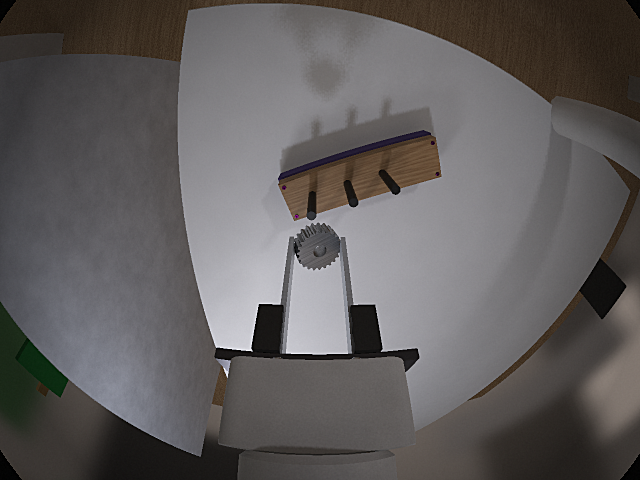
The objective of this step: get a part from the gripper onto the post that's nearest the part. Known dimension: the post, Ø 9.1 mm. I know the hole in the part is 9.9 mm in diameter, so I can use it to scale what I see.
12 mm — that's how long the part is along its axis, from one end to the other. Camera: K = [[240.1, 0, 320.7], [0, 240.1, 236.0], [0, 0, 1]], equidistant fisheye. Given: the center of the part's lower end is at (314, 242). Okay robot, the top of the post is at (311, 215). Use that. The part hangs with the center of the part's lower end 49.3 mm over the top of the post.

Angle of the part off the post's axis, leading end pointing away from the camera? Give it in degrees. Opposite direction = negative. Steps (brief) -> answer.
Leading end at (314, 242)
10 mm back along its center line: (319, 249)
If it were straight, that would be at (314, 250)
The difference has a component of 0.2 px towards the camera
At about 1.15 px/mm, that's 0.2 / 1.15 = 0.2 mm
Its rear end leans asin(0.2 / 10) = 1° that way, so its leading end points away from the camera
So: 1
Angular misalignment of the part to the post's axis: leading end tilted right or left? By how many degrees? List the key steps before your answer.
Leading end at (314, 242)
10 mm back along its center line: (319, 249)
If it were straight, that would be at (314, 250)
The difference has a component of 4.2 px right
At about 1.4 px/mm, that's 4.2 / 1.4 = 3.0 mm
Its rear end leans asin(3.0 / 10) = 17° that way, so its leading end points left
So: Left, 17°
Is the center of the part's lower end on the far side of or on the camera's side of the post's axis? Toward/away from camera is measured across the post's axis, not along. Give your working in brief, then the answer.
Leading end at (314, 242), post at (311, 215)
Gap along the axis ≈ 49.3 mm
Pushed straight on, it lands at (315, 212)
Its miss has a component of 3.2 px towards the camera
Scale that way ≈ 0.96 px/mm
Offset = 3.2 / 0.96 = 3.3 mm
So: Camera's side
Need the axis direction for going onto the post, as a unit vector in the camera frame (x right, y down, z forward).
[-0.01, -0.53, 0.85]
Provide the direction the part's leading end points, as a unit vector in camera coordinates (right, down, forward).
[-0.31, -0.50, 0.81]
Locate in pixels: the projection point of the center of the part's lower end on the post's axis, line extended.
(309, 246)
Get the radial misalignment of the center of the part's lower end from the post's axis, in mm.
5.0 mm
